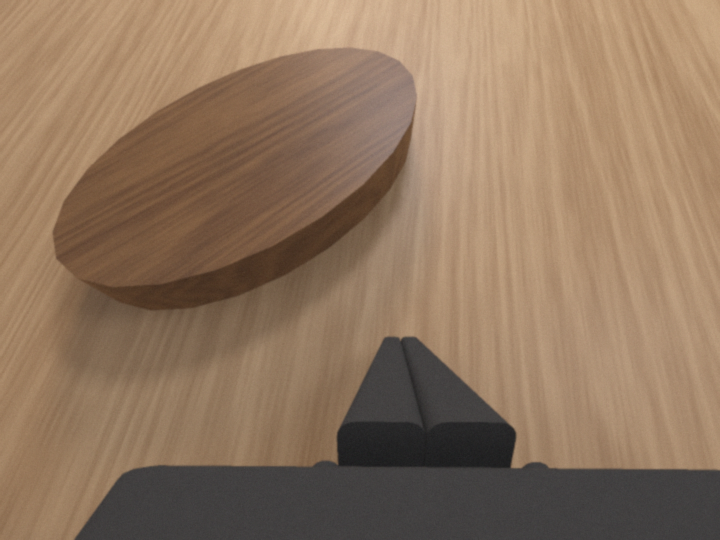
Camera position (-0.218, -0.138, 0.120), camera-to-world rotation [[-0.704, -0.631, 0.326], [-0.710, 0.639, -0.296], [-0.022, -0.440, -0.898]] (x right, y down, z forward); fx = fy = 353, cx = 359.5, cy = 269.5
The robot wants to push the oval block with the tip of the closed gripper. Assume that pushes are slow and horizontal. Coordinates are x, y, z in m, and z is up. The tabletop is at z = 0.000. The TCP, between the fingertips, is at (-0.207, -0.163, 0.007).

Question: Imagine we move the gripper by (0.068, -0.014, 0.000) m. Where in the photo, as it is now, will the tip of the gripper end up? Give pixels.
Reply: (294, 207)

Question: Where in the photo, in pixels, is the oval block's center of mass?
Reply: (261, 165)

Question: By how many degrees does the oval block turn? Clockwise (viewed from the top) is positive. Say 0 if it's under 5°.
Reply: 0
